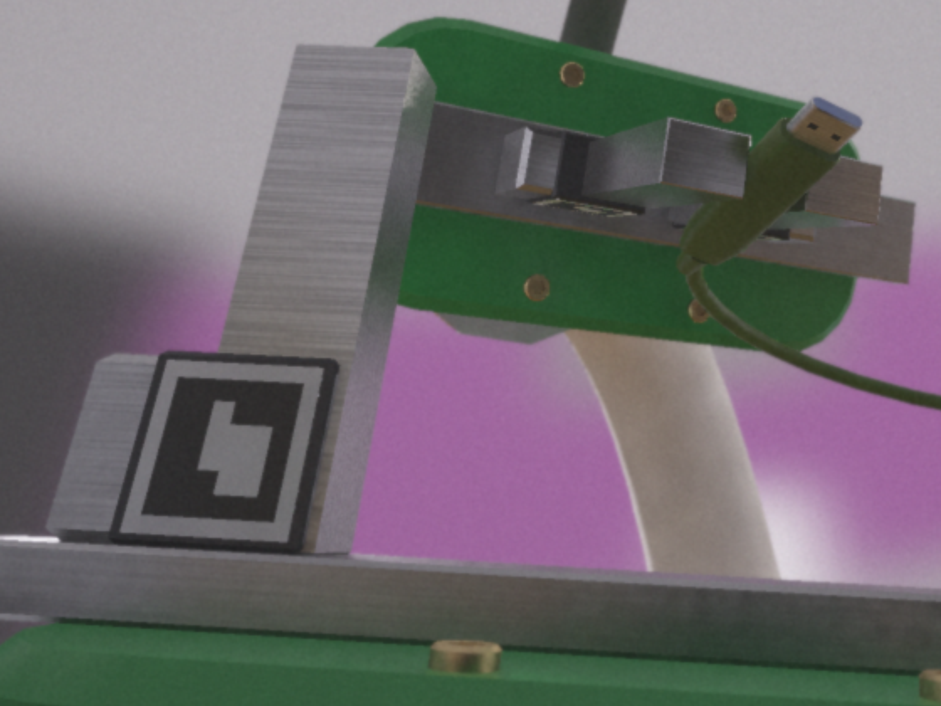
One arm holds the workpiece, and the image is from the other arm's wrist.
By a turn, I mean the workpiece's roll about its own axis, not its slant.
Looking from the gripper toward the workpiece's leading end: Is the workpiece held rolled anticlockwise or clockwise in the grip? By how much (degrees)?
14.8° anticlockwise
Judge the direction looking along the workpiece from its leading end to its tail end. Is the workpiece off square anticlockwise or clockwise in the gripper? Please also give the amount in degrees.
14.8° clockwise
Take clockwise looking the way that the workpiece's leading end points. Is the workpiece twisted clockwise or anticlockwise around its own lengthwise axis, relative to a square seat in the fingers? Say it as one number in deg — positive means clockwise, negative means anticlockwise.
-14.8
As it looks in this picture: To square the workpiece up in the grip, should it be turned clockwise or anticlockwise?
Anticlockwise
